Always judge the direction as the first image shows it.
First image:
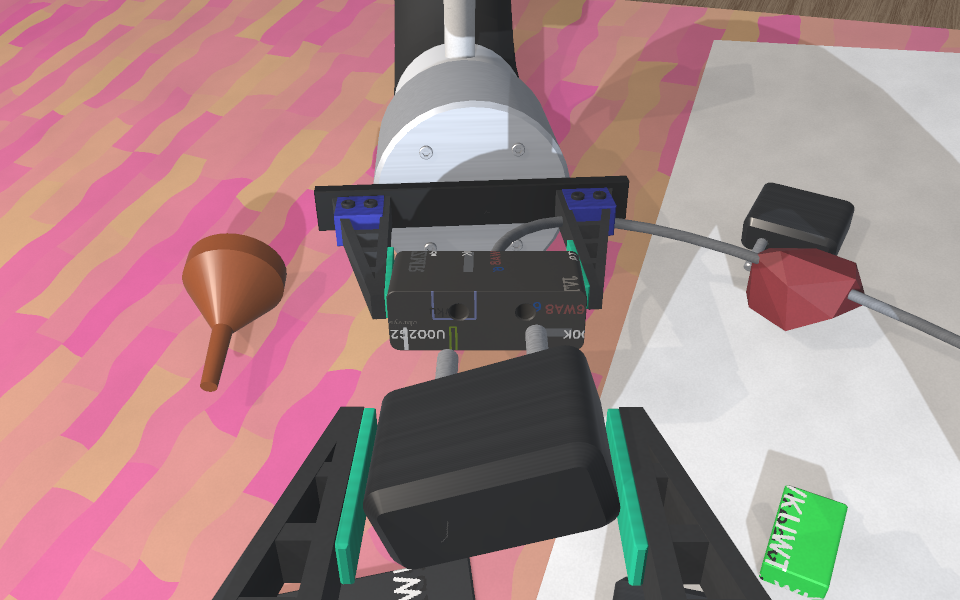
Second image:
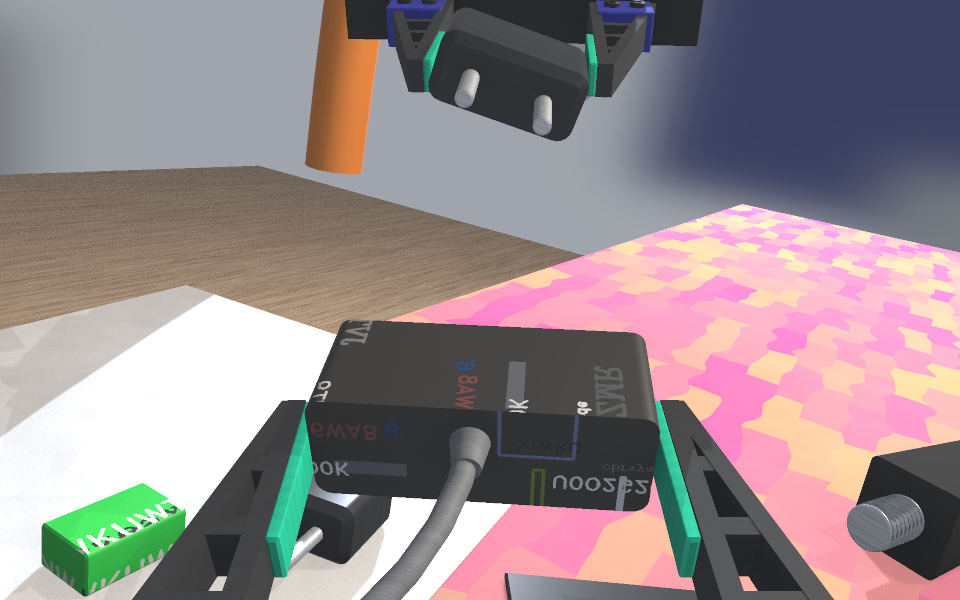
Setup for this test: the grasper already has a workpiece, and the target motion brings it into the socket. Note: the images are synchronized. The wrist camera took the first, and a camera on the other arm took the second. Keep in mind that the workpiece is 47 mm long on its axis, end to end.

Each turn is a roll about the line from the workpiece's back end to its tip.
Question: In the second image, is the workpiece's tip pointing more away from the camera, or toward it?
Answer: Toward
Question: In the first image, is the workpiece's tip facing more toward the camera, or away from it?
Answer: Away
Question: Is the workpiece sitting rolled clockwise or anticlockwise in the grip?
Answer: Anticlockwise
